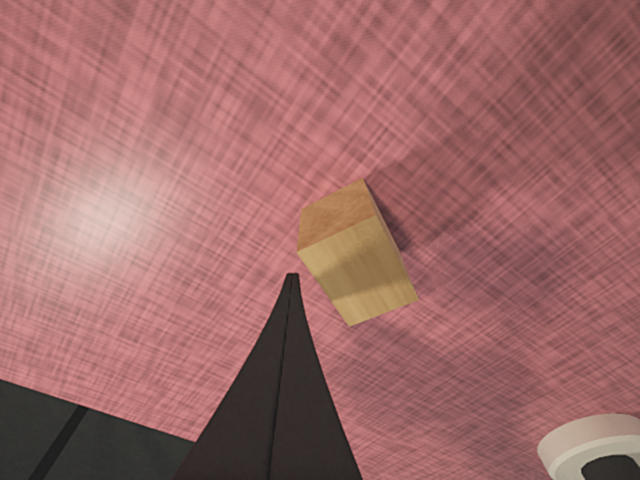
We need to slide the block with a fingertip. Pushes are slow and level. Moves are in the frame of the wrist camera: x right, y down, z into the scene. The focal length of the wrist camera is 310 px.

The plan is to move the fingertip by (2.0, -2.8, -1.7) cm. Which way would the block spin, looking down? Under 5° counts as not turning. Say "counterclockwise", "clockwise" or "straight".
clockwise

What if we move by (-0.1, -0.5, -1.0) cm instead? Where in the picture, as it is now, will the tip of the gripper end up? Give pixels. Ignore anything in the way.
(288, 269)
